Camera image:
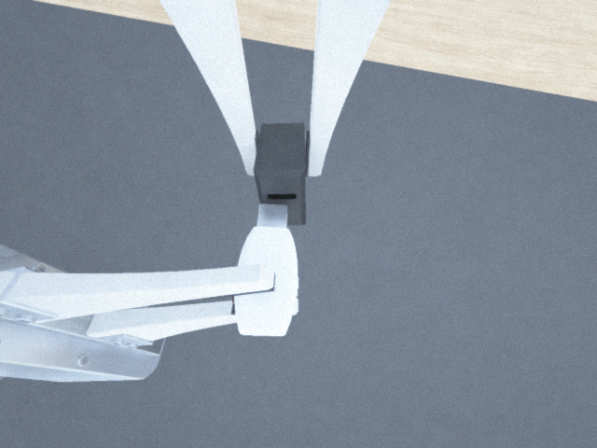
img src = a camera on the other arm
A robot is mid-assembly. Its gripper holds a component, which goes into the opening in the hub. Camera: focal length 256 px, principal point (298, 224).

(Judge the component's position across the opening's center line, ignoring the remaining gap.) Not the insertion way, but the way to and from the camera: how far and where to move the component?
4.4 mm closer to the camera
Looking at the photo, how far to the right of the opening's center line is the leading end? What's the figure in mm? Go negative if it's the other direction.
-3.1
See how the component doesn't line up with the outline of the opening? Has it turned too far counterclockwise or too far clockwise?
clockwise
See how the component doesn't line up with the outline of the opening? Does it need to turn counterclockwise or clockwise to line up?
counterclockwise
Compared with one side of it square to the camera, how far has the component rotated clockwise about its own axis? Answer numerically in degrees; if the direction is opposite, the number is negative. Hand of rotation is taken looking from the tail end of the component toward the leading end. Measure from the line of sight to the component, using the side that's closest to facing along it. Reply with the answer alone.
-3
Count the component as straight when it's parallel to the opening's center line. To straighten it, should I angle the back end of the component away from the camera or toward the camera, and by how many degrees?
Toward the camera, 3 degrees
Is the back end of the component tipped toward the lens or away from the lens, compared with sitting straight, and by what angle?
Away from the lens, 3°
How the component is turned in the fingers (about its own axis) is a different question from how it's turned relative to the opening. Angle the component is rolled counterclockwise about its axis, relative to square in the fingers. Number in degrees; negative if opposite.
-22
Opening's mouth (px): (281, 196)
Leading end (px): (273, 206)
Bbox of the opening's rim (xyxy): [267, 193, 296, 199]
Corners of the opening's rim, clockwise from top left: (267, 194), (296, 193), (296, 198), (267, 199)
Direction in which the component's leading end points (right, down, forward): [0.01, -0.81, 0.59]
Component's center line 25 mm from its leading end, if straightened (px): (269, 257)
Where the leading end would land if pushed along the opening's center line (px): (273, 203)
